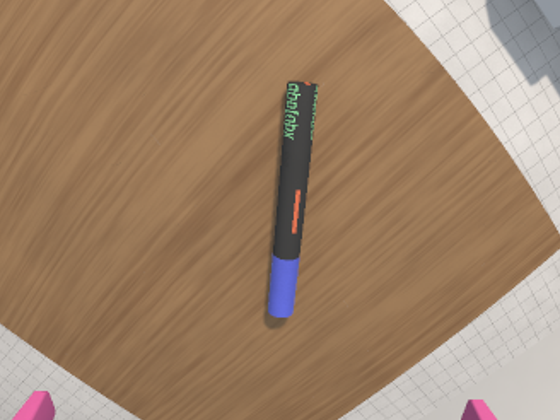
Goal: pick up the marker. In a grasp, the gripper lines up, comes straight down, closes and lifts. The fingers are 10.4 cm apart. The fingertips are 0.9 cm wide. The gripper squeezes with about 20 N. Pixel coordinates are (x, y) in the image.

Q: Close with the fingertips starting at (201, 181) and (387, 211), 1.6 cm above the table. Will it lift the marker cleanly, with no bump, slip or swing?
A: No.
